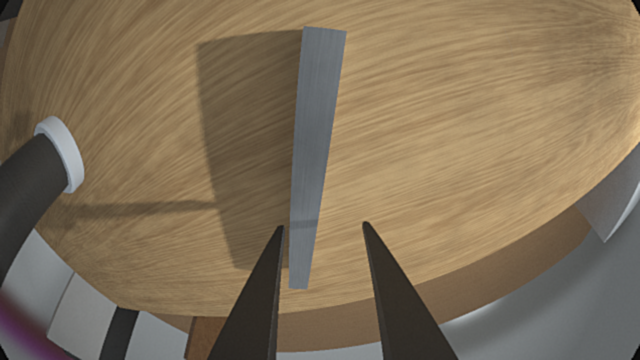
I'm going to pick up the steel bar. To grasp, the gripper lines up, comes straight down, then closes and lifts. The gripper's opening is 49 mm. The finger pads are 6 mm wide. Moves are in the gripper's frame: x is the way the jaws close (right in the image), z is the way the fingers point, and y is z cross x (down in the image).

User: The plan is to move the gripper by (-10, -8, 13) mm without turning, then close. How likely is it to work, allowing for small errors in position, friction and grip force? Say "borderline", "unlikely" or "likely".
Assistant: likely
